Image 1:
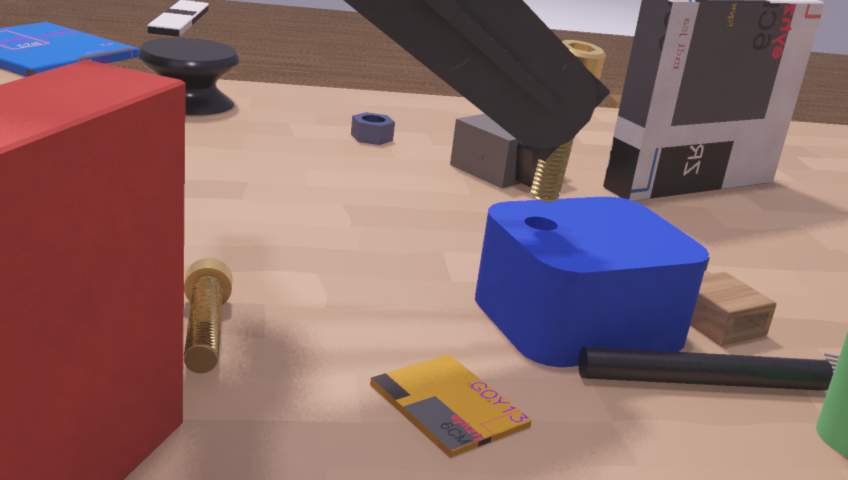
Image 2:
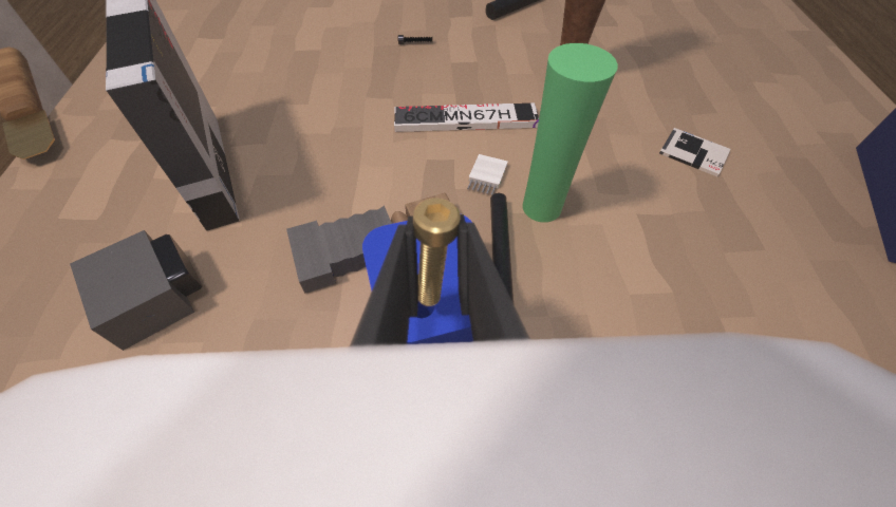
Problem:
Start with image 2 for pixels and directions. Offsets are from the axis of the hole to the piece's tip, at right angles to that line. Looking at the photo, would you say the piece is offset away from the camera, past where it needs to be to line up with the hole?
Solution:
No
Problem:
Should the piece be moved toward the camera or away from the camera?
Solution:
away from the camera
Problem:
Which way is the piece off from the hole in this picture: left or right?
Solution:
right
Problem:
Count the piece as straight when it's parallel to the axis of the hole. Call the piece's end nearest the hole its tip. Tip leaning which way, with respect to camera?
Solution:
Toward the camera.
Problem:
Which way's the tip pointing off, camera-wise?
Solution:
Toward the camera.
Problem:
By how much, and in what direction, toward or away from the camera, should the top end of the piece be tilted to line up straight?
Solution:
2° toward the camera
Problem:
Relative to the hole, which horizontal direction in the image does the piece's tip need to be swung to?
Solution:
Right
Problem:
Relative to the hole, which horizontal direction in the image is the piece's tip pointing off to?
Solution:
Left
